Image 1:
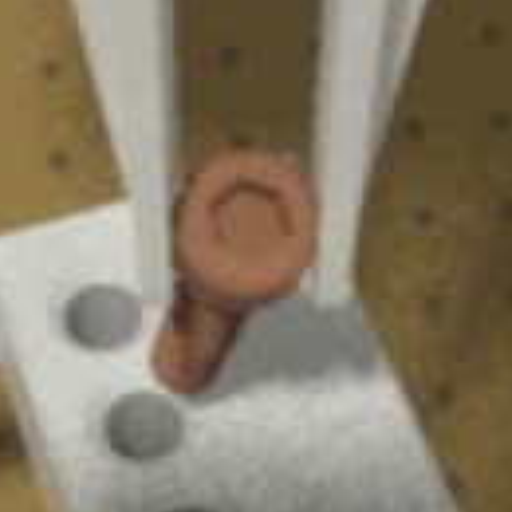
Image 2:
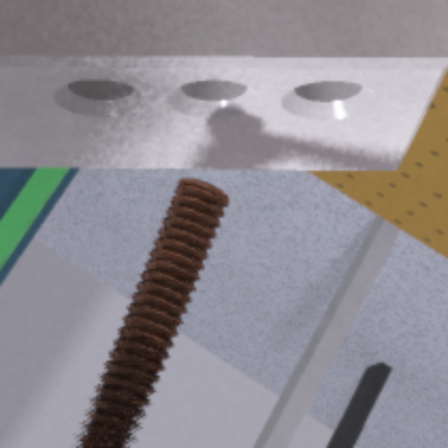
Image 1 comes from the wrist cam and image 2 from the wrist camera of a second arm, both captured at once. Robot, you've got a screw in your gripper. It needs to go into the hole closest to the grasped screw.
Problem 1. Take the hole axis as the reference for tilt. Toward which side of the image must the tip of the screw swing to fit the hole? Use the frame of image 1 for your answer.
Right
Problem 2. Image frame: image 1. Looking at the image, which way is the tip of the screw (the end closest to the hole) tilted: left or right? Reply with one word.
left
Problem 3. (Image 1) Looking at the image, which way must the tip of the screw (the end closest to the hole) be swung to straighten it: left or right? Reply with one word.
right
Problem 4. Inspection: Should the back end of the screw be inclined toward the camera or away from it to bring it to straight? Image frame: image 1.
The back end should be inclined 19° away from the camera.
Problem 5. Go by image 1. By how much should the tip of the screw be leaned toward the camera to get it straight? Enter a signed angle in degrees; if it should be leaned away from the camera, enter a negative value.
19°
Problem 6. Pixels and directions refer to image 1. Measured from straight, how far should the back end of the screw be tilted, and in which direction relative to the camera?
19°, away from the camera
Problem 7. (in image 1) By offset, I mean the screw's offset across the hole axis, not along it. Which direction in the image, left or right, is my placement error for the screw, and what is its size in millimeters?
Right, 3.6 mm
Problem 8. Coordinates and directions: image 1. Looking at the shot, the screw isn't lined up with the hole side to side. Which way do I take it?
Left
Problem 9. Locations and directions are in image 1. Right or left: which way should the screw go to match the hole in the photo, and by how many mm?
Left, 3.6 mm
